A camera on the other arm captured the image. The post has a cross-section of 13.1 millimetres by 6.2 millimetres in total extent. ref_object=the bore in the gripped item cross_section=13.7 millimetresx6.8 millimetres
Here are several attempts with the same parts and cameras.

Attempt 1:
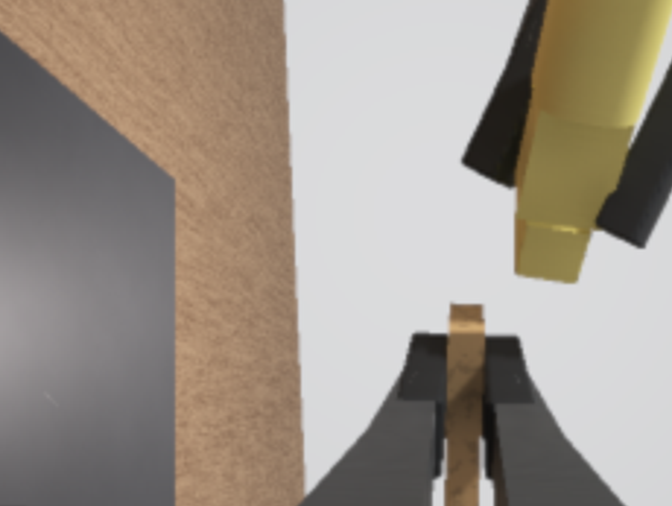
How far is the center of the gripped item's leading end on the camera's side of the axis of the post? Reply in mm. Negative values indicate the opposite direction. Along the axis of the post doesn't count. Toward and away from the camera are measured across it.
-5
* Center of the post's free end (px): [466, 317]

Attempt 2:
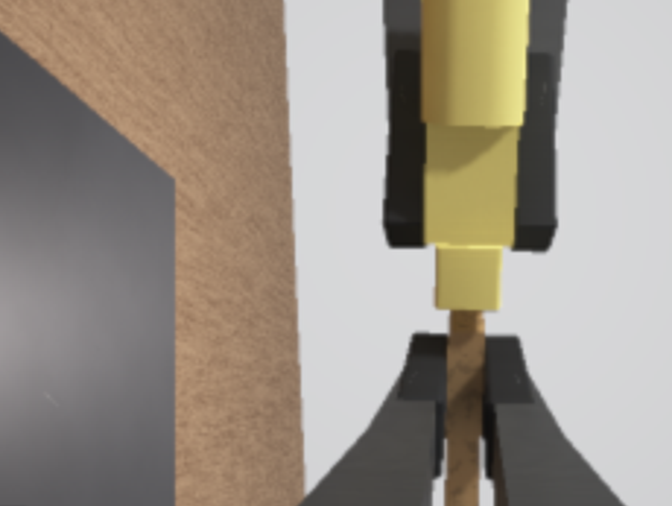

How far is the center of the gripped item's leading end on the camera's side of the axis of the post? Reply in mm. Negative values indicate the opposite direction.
0
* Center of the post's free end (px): [466, 317]

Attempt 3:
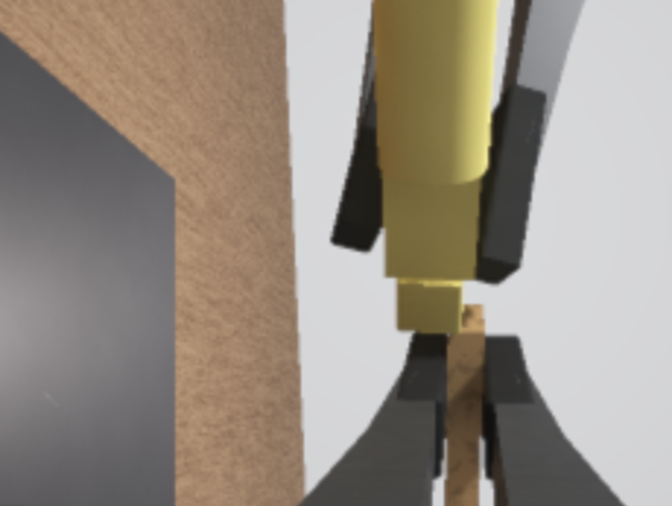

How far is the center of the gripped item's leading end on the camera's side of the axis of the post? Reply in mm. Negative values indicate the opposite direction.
0
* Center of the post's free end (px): [466, 317]

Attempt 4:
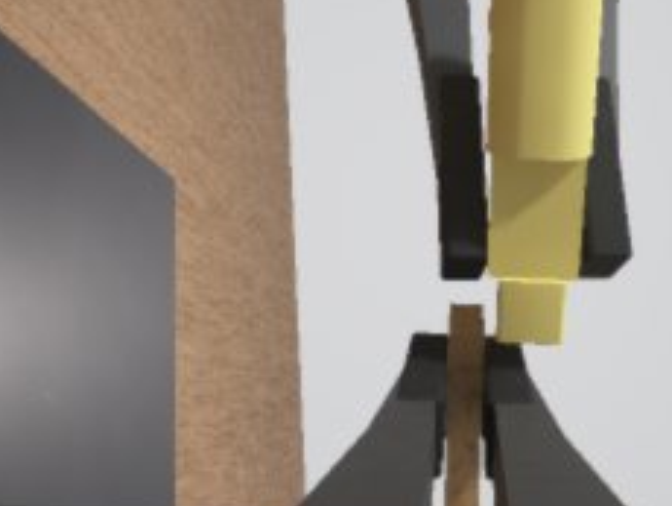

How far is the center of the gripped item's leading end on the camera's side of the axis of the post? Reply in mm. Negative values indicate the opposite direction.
3
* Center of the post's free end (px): [466, 317]
